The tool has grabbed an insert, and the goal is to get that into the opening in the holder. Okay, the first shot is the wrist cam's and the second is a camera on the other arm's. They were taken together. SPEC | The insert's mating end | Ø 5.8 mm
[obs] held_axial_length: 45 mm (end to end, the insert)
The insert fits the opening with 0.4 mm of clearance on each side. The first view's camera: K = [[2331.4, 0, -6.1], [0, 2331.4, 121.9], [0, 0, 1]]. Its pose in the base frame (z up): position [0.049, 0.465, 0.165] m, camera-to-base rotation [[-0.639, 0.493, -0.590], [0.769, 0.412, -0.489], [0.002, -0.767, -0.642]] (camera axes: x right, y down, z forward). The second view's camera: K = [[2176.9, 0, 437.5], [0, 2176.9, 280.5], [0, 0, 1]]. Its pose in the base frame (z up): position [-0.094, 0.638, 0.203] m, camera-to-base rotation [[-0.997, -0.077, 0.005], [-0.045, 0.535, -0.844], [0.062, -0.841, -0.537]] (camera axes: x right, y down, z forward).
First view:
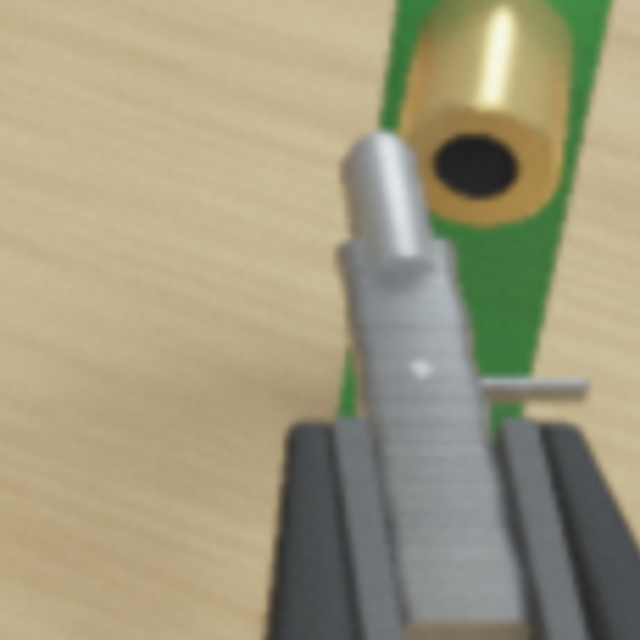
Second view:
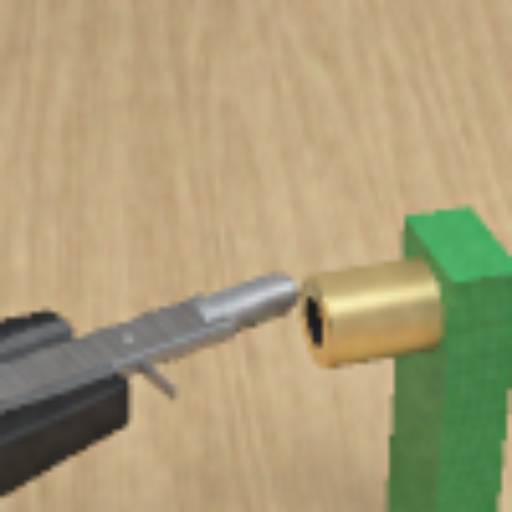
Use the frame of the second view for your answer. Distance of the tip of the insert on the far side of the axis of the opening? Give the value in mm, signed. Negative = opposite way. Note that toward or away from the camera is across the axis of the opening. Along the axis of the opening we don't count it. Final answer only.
+6.0
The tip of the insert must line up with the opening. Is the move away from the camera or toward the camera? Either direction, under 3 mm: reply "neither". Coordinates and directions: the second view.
Toward
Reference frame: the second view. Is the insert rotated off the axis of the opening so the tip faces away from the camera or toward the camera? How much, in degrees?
12° away
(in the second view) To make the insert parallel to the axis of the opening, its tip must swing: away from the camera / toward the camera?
Toward
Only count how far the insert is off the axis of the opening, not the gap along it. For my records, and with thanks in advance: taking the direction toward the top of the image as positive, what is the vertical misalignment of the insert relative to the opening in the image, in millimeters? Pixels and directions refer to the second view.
+4.7 mm
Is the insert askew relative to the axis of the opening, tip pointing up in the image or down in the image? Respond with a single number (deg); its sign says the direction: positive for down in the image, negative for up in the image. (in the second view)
-9
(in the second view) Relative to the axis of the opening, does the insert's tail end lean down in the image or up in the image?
Down
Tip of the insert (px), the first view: [374, 152]
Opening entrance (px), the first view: [475, 166]
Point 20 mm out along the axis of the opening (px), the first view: [447, 350]
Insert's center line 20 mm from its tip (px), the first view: [410, 343]
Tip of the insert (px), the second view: [289, 290]
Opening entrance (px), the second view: [314, 322]
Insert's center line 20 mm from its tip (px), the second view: [156, 338]
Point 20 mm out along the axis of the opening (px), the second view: [162, 349]
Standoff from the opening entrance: 0.7 mm
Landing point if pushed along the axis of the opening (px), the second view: [294, 289]
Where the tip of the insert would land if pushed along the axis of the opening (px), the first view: [376, 146]
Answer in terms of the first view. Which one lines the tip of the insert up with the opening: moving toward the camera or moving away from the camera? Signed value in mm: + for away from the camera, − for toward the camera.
+0.2
